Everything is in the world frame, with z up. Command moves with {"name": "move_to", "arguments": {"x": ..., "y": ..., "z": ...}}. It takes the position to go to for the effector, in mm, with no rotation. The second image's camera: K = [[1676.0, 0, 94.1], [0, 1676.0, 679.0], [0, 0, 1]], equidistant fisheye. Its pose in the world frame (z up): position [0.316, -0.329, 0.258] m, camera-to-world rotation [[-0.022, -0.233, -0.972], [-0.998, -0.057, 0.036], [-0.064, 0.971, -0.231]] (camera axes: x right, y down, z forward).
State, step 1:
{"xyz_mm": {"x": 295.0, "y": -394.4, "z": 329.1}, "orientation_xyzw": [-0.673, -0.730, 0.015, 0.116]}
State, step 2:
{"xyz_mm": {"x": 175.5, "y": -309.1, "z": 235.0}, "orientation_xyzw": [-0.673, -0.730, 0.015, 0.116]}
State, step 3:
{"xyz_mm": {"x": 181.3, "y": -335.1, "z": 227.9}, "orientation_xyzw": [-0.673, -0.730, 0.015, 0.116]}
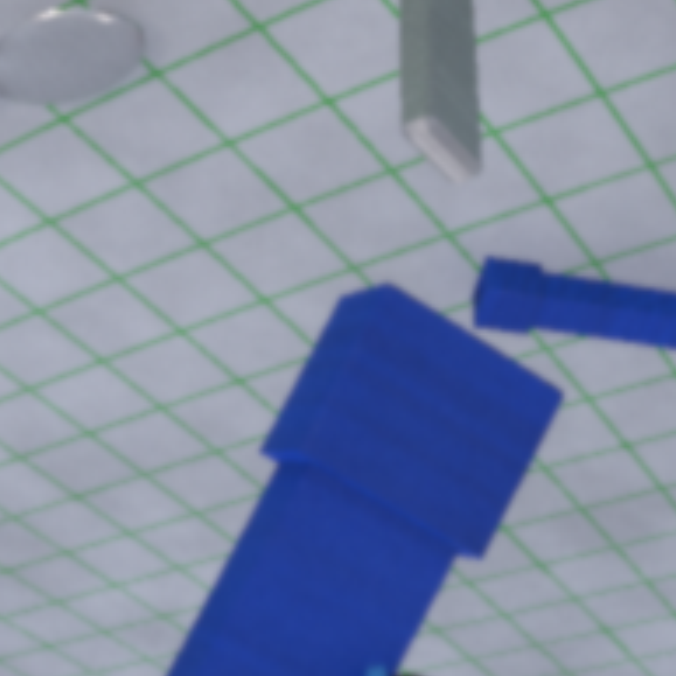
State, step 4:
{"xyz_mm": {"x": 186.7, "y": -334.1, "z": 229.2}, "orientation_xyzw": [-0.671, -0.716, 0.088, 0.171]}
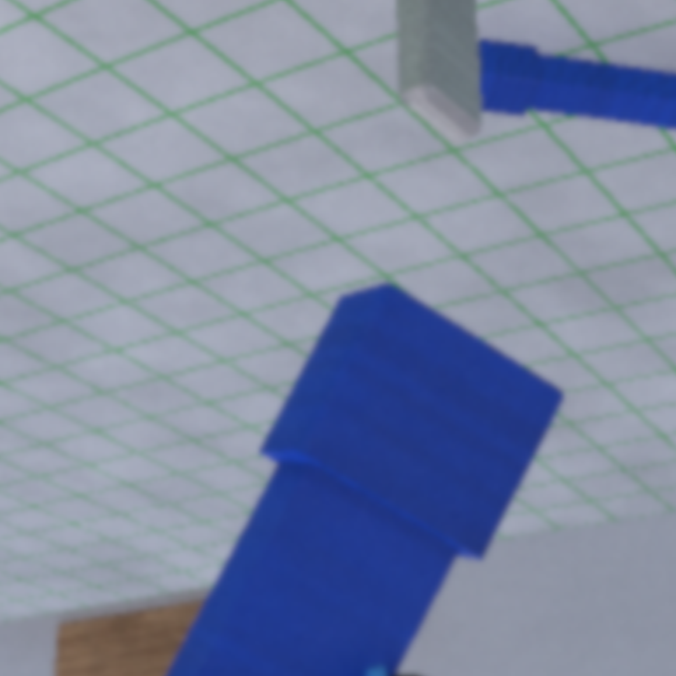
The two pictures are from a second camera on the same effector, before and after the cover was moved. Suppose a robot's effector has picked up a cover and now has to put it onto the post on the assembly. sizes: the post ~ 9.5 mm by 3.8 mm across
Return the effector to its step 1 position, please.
{"name": "move_to", "arguments": {"x": 295.0, "y": -394.4, "z": 329.1}}
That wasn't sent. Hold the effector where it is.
{"name": "move_to", "arguments": {"x": 186.7, "y": -334.1, "z": 229.2}}
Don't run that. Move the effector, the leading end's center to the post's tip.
{"name": "move_to", "arguments": {"x": 182.6, "y": -334.3, "z": 205.4}}
